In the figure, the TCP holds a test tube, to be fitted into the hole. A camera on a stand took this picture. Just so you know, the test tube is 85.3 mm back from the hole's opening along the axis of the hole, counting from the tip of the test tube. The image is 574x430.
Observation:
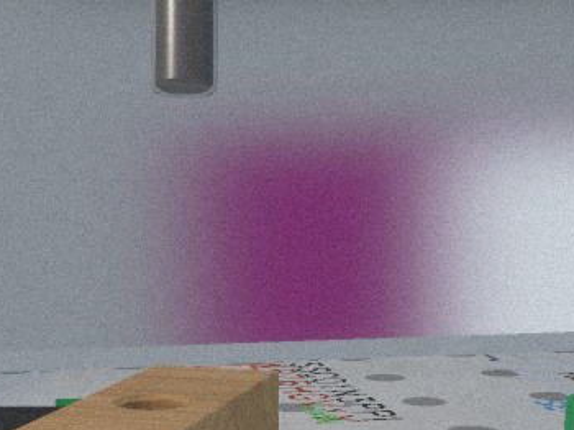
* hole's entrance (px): [153, 401]
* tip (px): [183, 90]
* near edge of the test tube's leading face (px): [184, 82]
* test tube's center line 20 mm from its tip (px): [184, 19]
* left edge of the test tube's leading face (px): [153, 90]
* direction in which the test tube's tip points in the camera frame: [-0.01, 1.00, -0.02]
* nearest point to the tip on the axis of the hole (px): [147, 88]
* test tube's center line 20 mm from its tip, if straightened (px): [182, 15]
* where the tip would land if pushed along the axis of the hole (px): [188, 392]

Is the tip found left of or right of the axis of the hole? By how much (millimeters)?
right, 10 mm

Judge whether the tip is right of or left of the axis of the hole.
right

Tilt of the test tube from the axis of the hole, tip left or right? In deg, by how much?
left, 1°

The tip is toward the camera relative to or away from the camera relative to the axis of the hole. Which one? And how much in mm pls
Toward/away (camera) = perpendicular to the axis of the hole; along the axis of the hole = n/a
Hard to tell from this view: somewhere between 9 mm away and 20 mm away. A closer look or another angle would help.

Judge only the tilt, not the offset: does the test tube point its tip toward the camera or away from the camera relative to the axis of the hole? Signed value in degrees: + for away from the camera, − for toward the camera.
-12

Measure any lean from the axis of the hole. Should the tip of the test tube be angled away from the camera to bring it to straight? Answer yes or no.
yes
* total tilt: 12°
